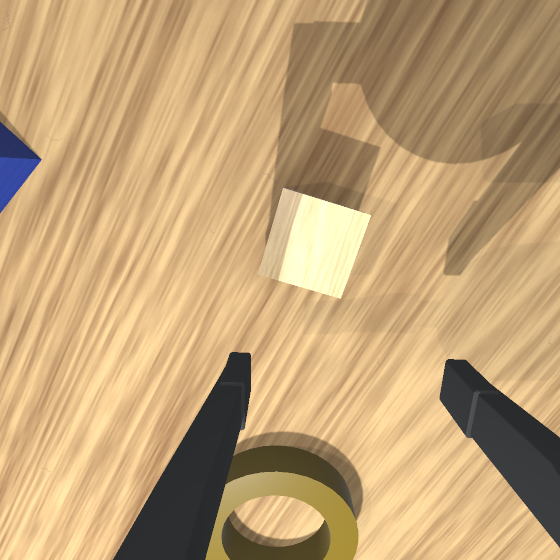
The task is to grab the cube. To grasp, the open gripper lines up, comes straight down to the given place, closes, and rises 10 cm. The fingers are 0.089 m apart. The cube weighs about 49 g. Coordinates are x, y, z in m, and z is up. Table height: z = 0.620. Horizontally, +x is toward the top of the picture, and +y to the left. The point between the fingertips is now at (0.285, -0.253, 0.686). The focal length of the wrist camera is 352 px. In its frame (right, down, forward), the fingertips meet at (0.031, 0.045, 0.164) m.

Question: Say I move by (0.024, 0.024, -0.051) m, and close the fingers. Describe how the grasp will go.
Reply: A finger catches its edge, and pushes it aside.
